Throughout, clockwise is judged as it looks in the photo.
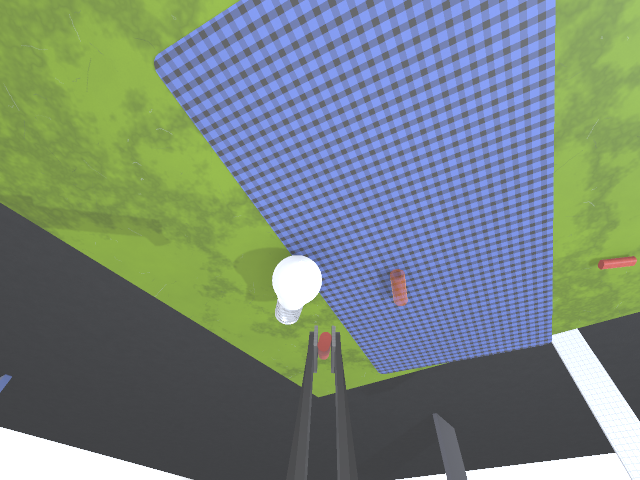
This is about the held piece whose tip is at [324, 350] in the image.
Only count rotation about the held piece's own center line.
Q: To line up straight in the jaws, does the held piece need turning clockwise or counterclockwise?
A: Counterclockwise
